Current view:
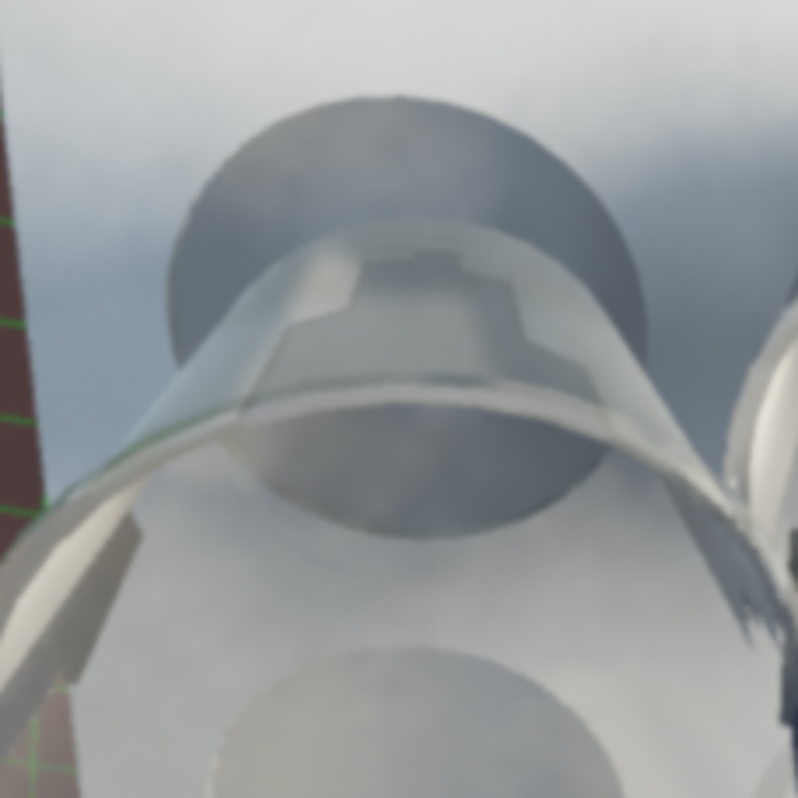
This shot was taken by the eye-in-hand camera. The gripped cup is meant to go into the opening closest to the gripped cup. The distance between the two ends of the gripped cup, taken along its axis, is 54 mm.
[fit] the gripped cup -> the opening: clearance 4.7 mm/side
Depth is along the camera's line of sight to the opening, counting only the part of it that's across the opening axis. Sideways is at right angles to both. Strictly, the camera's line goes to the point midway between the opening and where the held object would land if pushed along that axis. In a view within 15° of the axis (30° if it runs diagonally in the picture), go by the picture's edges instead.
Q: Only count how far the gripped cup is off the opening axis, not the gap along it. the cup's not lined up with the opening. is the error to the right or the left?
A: to the right
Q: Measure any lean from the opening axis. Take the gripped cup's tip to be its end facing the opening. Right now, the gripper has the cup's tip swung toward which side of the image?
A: Left
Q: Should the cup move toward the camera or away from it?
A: toward
